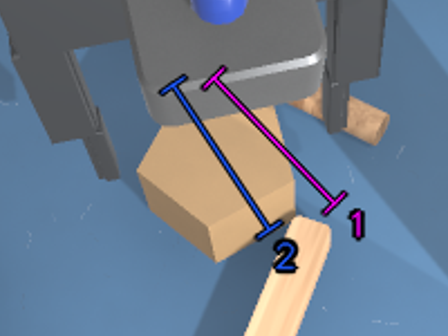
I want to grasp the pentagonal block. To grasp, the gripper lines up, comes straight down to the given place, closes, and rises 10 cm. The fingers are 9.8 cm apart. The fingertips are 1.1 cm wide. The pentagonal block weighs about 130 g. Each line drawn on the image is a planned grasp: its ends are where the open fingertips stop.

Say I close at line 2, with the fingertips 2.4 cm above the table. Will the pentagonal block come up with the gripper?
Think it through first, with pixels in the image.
Open fingertips: (173, 85) and (269, 229)
Way in: clear.
The fingers overlap it by 1.6 cm from their tips.
Width at the pads: 7.0 cm
Once gripped, the pads press on it head-on.
Weight: about 130 g
Center of mass: (221, 174), 0.6 cm horizontally from the middle of where it's gripped
The pads can hold that.
Answer: Yes.
